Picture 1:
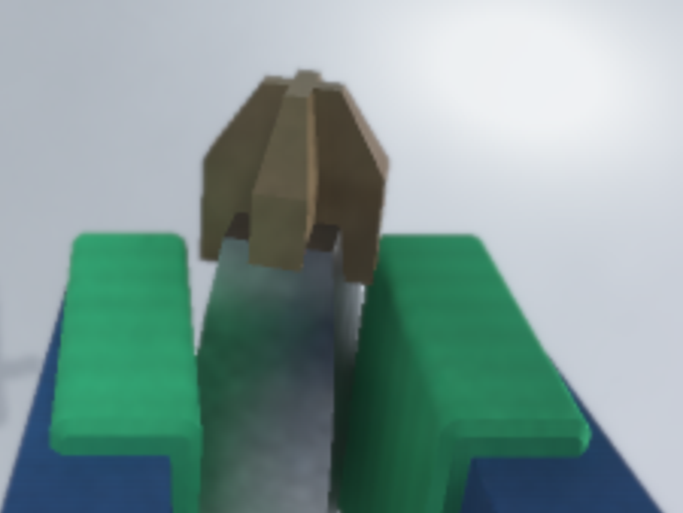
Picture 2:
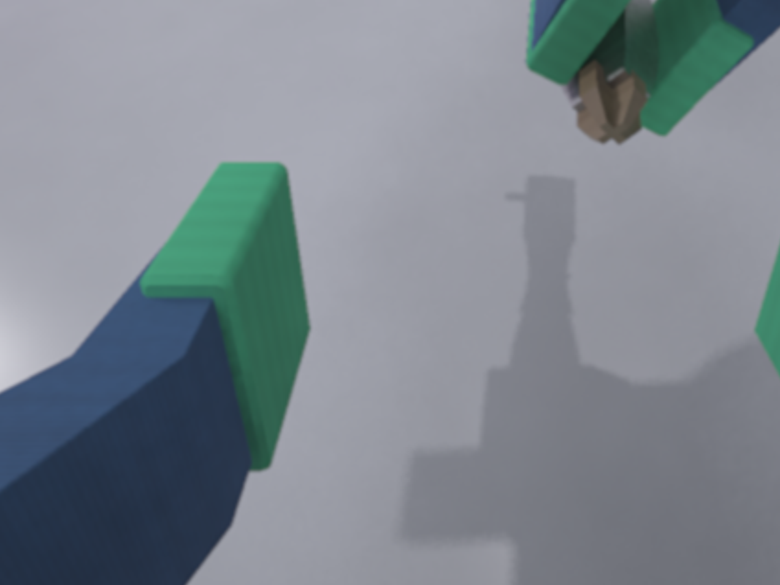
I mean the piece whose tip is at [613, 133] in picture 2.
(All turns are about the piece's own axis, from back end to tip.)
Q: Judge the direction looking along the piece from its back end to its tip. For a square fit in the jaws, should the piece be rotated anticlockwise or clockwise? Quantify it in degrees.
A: clockwise, 16.6°
